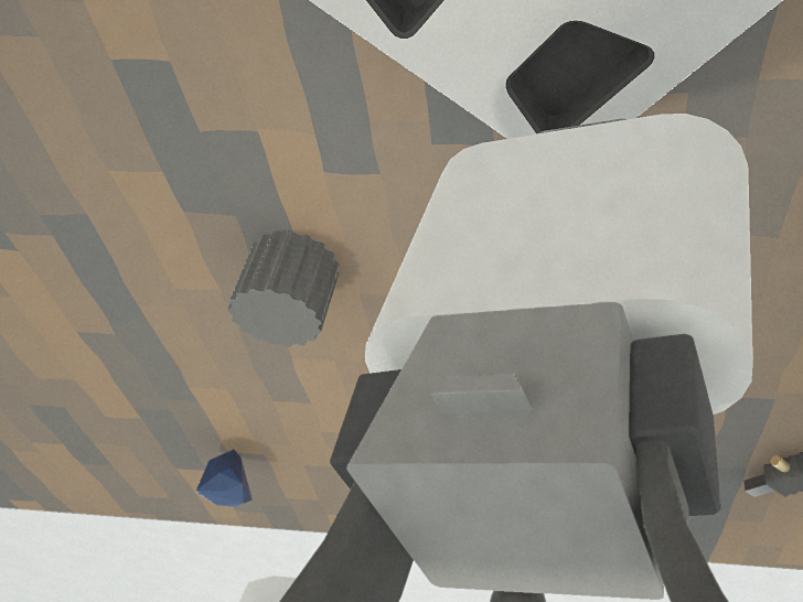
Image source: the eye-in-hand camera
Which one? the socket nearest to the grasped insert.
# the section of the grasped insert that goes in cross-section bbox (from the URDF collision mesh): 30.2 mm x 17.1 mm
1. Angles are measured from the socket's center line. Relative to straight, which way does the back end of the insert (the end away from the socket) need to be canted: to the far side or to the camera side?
Far side

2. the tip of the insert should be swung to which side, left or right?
left

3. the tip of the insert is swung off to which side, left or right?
right

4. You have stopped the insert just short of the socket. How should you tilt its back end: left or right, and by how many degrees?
Right, 6°

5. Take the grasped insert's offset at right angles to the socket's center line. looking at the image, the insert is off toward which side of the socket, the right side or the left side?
the right side

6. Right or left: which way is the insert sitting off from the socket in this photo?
right

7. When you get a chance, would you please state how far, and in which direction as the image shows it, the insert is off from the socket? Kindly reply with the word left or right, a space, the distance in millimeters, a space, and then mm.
right 5.2 mm

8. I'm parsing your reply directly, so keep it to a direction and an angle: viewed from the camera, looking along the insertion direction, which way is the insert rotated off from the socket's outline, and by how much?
clockwise 32°

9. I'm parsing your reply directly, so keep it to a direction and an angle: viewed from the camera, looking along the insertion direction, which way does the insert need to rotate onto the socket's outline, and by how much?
counterclockwise 32°

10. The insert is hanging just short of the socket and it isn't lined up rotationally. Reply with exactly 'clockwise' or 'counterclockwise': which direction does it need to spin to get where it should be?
counterclockwise

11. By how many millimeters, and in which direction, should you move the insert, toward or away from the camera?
5.5 mm toward the camera

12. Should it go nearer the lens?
Yes
